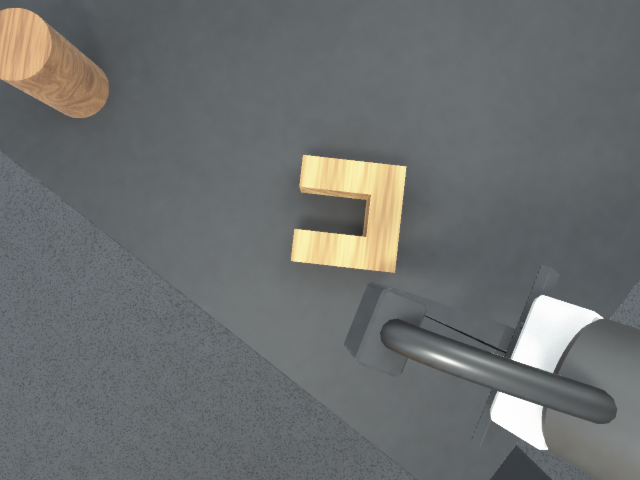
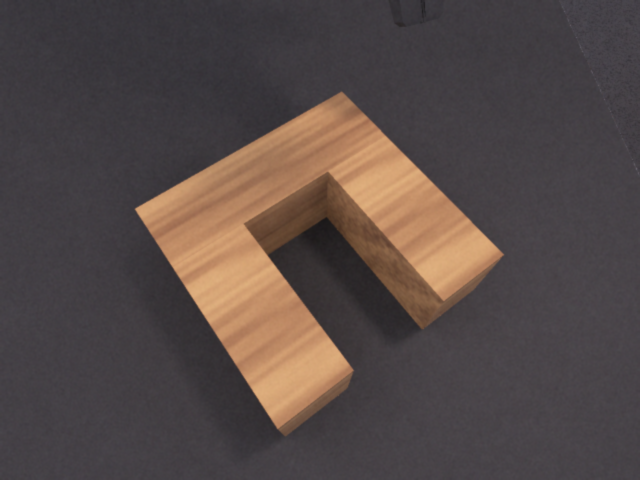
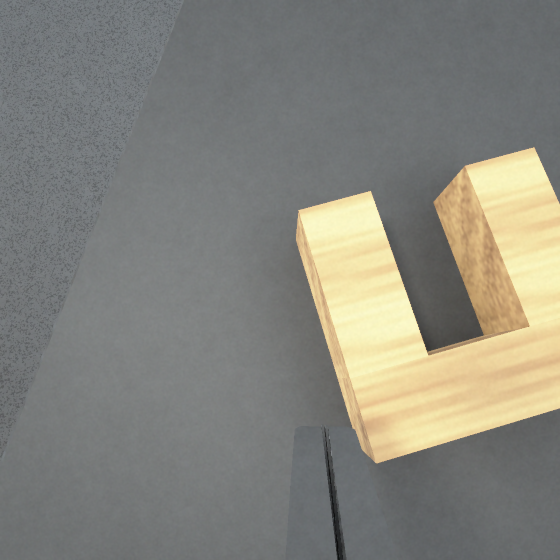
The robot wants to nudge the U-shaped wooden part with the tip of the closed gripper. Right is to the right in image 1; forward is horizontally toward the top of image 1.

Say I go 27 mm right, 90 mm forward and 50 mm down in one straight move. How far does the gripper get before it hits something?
About 74 mm
